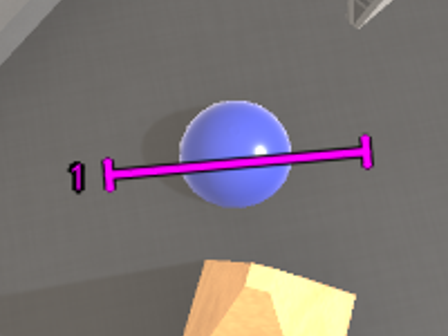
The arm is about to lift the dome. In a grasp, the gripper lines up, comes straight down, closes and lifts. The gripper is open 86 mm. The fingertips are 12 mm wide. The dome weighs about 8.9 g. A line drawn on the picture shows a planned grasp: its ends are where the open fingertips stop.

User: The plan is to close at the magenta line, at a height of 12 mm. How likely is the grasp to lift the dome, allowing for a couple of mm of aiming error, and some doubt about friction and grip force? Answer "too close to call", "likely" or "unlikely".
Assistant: unlikely
